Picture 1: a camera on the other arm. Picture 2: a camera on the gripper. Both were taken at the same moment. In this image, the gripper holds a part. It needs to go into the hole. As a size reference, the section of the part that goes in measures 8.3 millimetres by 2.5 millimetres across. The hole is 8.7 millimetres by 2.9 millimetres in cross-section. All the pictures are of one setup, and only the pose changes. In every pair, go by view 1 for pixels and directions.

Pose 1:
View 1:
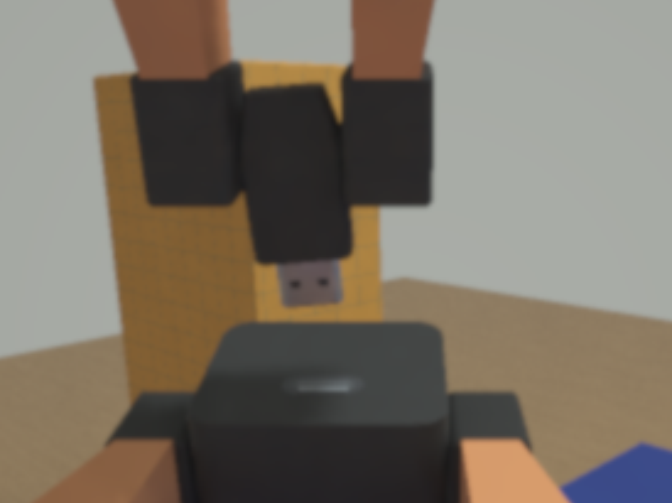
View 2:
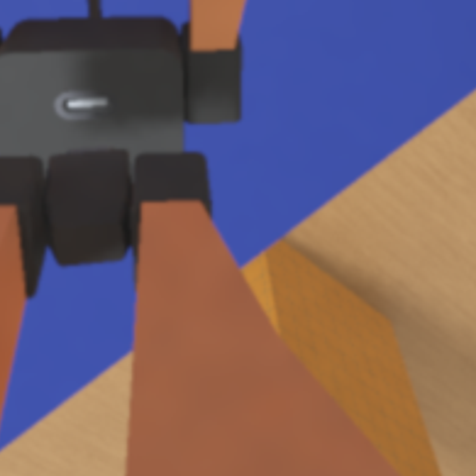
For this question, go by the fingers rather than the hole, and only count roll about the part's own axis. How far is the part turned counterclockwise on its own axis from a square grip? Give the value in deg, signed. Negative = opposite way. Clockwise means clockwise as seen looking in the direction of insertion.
2
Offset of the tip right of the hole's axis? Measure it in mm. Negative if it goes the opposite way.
-0.7
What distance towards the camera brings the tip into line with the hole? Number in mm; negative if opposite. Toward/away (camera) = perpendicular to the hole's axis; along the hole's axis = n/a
4.6

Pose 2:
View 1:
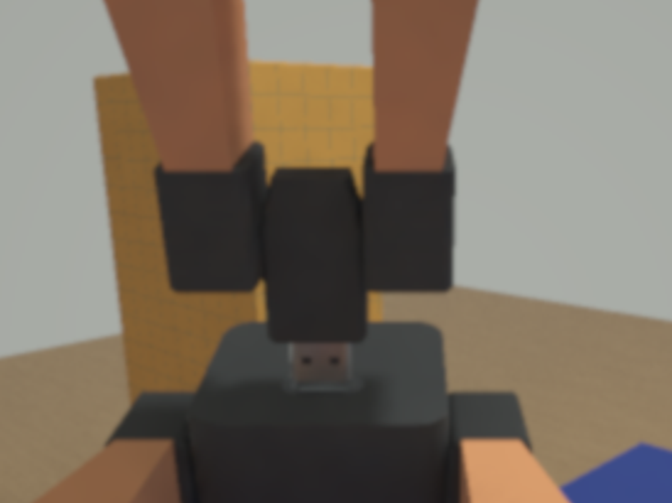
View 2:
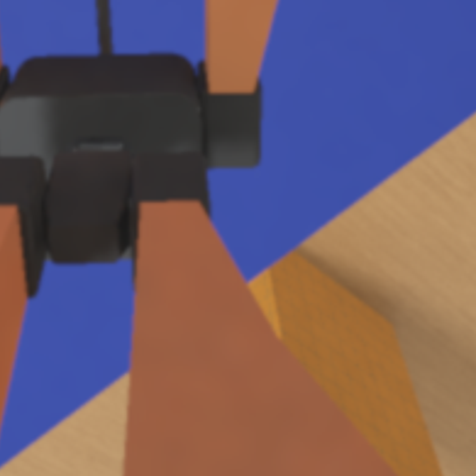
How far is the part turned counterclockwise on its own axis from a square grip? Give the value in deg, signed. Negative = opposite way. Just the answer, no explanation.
0
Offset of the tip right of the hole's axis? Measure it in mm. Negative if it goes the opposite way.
0.0
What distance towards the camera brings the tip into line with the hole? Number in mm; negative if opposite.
0.0

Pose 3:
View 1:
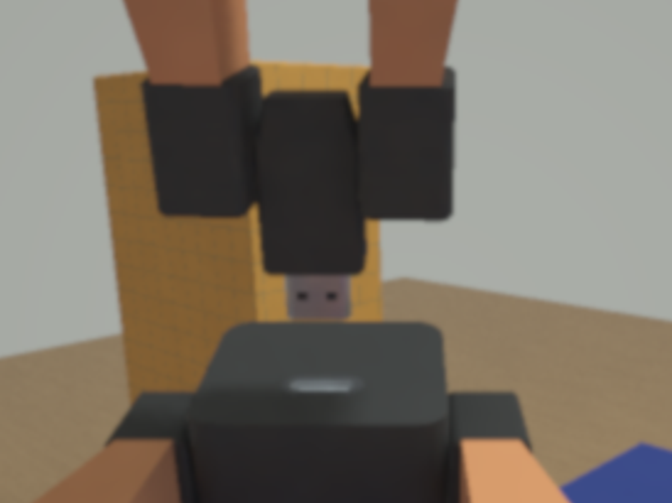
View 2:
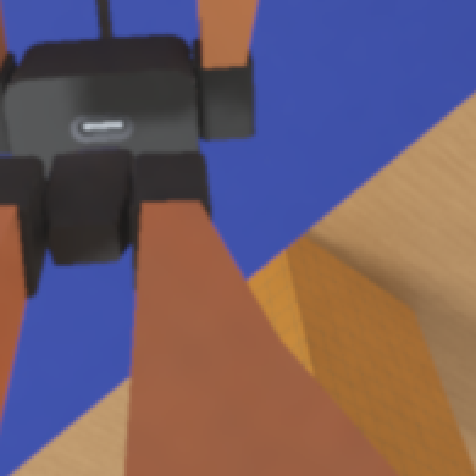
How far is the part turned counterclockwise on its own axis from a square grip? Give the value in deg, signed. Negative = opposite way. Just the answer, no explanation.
3
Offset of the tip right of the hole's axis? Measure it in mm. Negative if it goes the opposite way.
0.0
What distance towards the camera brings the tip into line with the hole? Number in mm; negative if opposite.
0.2

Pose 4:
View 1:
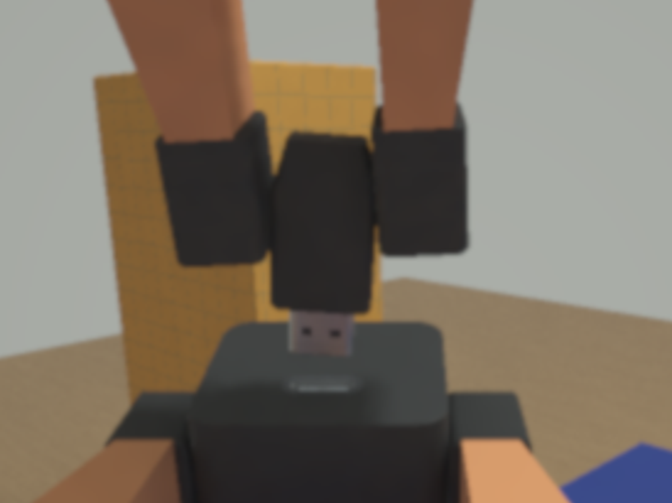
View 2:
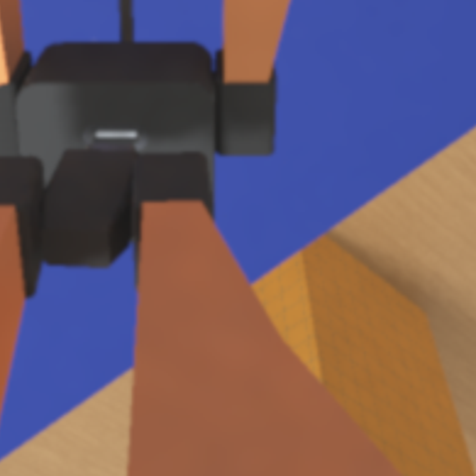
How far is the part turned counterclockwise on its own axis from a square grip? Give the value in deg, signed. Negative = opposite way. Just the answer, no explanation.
0
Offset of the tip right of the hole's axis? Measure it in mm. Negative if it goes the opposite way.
0.0
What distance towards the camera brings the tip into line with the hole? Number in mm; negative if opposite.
-0.2

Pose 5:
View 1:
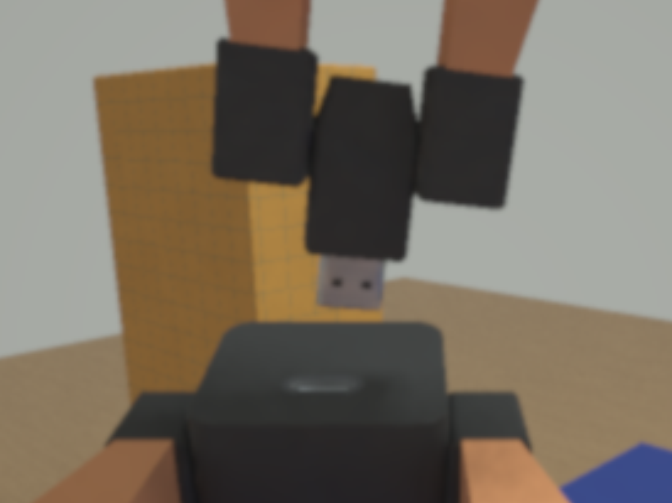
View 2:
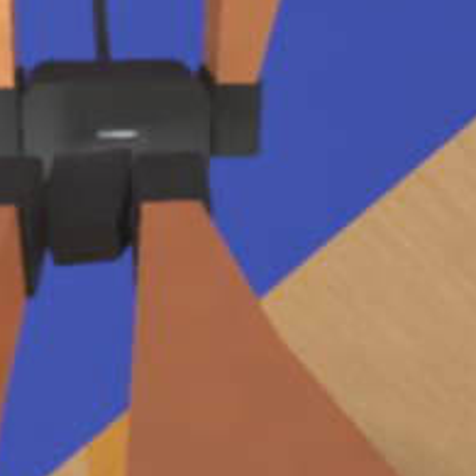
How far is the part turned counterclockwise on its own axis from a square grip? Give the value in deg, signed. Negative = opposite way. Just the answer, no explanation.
5
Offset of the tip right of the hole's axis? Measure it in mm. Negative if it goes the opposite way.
3.8
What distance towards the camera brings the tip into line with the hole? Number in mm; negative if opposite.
-0.6

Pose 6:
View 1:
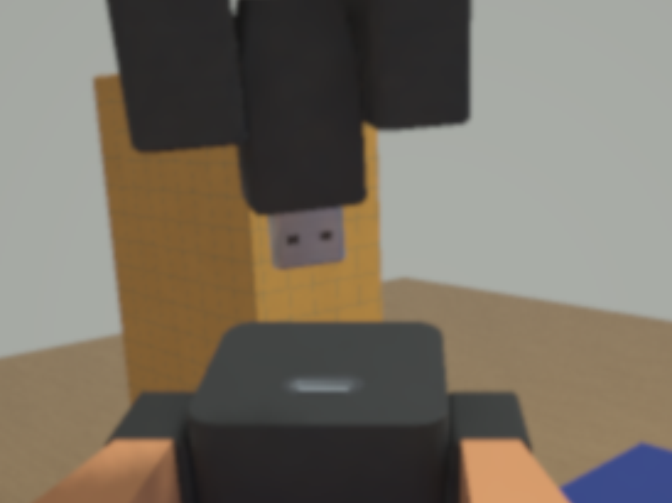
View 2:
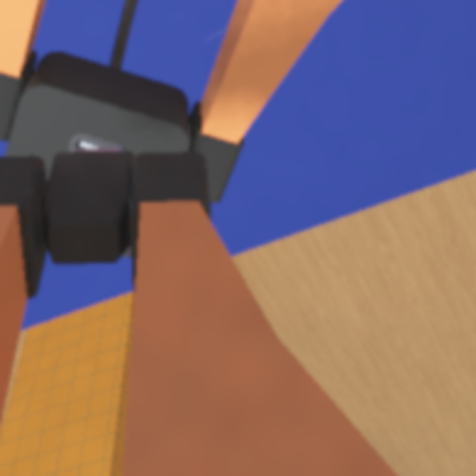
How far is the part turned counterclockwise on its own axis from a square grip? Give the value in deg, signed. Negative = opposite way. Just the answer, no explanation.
0
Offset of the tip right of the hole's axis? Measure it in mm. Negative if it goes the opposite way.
-0.8
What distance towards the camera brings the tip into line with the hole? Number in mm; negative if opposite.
-9.5
